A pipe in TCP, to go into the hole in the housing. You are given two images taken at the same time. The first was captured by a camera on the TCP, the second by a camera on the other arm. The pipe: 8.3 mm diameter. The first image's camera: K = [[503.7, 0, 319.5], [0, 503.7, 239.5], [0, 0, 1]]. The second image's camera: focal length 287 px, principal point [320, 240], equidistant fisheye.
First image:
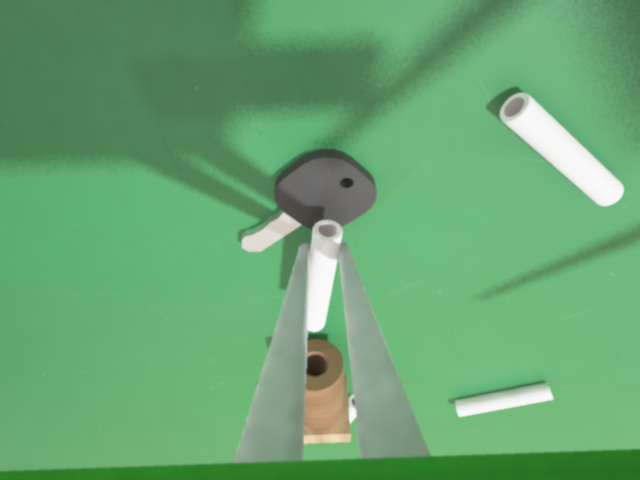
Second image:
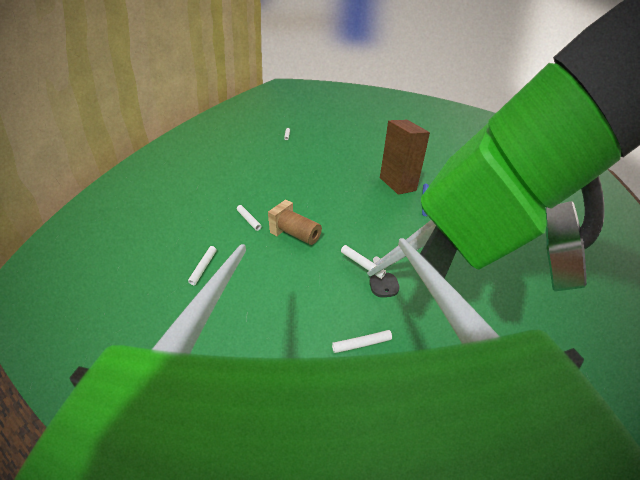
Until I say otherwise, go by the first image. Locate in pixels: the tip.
[313, 321]
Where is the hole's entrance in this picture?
[314, 364]
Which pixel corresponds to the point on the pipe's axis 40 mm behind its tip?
[325, 246]
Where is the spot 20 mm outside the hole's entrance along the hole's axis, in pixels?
[312, 339]
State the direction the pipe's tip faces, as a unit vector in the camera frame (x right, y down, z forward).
[-0.10, 0.66, 0.74]
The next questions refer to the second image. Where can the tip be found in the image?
[343, 248]
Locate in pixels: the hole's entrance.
[315, 234]
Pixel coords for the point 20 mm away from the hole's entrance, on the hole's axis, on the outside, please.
[331, 242]
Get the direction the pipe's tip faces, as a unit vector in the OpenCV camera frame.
[-0.73, -0.49, 0.48]
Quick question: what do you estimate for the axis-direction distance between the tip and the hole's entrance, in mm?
34.1 mm
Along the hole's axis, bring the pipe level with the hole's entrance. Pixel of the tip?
[315, 234]
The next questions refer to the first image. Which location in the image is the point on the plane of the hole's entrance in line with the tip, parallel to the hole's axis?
[316, 365]
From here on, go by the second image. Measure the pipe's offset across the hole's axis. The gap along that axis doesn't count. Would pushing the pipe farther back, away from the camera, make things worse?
No
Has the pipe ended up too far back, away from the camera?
No
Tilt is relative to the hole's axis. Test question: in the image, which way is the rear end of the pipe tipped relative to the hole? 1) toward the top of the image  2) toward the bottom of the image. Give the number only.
2
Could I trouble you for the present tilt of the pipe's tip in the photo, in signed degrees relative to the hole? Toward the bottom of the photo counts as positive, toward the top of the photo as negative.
-6°
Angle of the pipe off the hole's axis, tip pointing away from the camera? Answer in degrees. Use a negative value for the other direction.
+4
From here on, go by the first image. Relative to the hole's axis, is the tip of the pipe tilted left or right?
left
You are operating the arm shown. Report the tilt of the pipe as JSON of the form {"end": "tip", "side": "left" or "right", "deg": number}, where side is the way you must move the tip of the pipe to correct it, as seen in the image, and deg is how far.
{"end": "tip", "side": "right", "deg": 7}
